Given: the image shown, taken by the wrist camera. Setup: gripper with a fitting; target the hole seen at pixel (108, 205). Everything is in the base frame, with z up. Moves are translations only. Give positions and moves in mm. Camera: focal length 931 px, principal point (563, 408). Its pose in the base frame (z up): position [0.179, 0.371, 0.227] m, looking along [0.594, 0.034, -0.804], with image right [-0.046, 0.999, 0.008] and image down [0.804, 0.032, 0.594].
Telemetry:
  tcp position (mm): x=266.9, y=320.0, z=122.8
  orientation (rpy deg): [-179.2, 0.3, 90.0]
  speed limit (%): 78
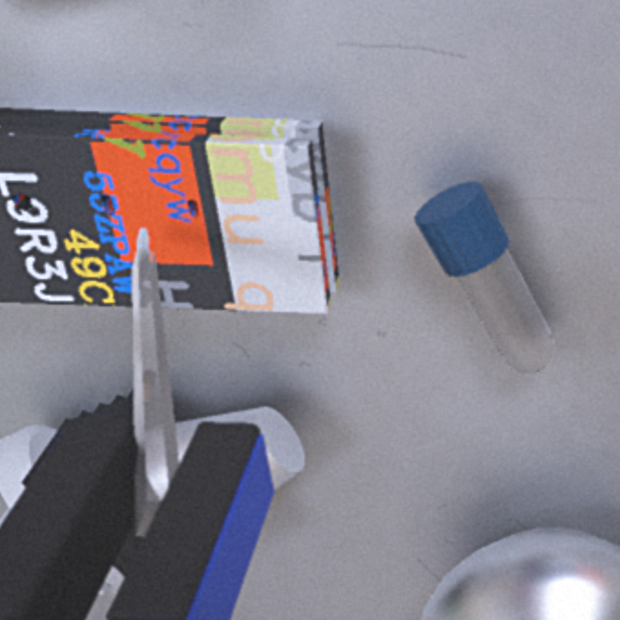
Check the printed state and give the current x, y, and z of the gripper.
x=266.9, y=320.0, z=122.8
